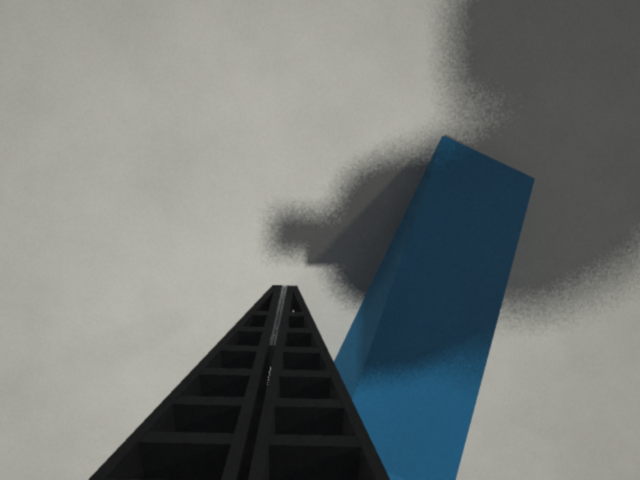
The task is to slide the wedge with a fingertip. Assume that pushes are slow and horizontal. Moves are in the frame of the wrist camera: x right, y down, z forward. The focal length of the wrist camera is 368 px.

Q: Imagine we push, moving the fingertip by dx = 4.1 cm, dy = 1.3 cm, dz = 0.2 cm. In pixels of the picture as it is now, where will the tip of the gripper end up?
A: (403, 330)

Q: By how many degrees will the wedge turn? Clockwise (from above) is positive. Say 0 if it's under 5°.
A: 0
